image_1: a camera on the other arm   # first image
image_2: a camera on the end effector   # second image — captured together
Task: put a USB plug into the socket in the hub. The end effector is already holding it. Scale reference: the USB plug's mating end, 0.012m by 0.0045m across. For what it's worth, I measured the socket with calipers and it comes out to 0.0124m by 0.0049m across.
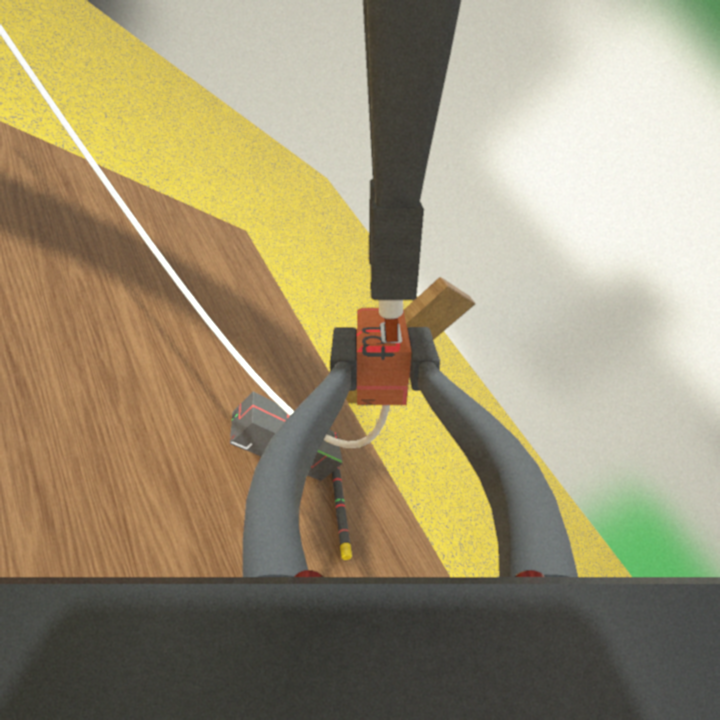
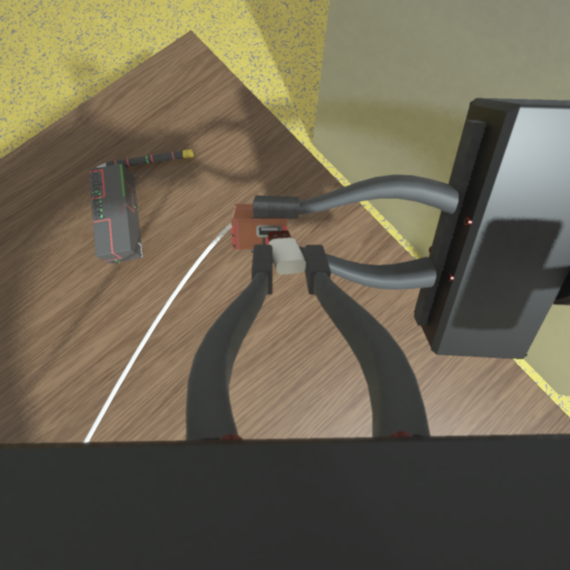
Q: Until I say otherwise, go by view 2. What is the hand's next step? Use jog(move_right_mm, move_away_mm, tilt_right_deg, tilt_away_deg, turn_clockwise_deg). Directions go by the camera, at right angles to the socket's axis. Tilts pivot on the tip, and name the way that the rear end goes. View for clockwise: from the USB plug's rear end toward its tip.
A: jog(-4.9, -0.4, -10, -5, 0)

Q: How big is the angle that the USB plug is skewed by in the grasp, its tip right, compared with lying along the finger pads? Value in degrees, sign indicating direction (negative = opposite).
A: -10

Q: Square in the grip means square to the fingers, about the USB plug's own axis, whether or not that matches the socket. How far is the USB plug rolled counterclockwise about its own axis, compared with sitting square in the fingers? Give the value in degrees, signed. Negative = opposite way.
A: 0
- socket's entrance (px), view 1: (390, 332)
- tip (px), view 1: (391, 331)
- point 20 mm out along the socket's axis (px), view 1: (393, 283)
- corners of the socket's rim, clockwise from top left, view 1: (383, 324), (396, 324), (398, 341), (385, 341)
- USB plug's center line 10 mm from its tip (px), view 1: (390, 309)
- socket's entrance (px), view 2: (269, 231)
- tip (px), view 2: (278, 234)
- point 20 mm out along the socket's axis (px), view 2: (269, 246)
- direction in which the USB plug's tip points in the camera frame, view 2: [-0.20, -0.58, 0.79]
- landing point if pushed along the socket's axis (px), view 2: (277, 231)
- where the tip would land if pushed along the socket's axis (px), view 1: (391, 339)
